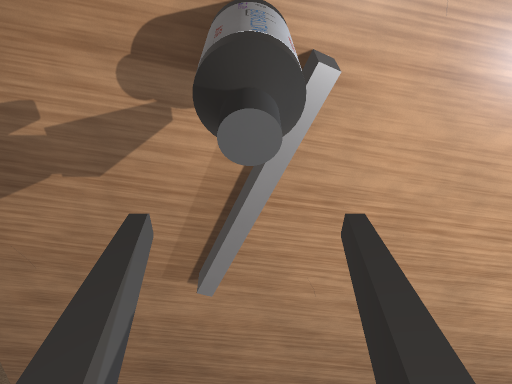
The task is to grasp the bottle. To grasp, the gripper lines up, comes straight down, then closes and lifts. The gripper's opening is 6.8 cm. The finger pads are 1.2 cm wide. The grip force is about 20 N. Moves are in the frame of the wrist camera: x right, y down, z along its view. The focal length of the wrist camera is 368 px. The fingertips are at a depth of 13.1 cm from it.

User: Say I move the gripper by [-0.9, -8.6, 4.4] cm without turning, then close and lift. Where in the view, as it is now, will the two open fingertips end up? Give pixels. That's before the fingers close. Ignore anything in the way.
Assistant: [158, 32] and [301, 34]

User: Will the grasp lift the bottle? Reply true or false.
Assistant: false

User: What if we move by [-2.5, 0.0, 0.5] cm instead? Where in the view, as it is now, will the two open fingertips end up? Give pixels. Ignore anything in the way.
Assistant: [88, 222] and [273, 222]

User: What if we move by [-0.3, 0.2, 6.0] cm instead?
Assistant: [178, 217] and [309, 217]

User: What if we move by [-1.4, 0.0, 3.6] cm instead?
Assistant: [142, 216] and [292, 216]

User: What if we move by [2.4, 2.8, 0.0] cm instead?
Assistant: [219, 303] and [410, 302]

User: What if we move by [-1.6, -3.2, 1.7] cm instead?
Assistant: [123, 138] and [293, 139]

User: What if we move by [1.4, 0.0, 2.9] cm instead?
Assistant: [202, 217] and [358, 217]

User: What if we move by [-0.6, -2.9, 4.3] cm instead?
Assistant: [164, 153] and [308, 154]

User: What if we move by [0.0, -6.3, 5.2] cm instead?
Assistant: [181, 87] and [318, 88]
